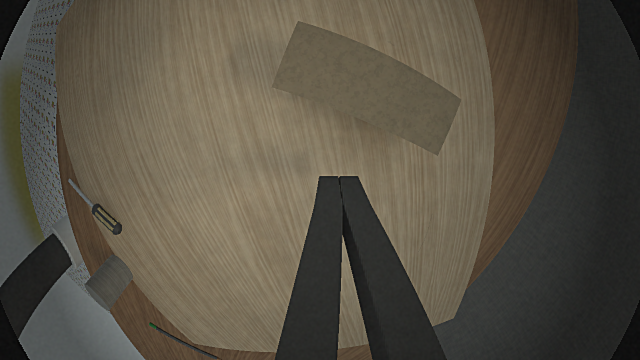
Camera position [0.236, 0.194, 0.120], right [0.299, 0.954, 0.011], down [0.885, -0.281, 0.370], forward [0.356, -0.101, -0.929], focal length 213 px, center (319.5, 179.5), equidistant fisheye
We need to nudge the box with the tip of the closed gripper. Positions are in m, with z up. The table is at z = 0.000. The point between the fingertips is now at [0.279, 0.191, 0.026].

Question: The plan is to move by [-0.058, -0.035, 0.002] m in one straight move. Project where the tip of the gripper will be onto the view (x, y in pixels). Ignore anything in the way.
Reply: [225, 98]

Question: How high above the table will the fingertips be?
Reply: 0.028 m

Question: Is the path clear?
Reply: Yes

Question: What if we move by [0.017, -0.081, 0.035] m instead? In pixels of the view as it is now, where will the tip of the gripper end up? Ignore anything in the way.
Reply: [195, 288]
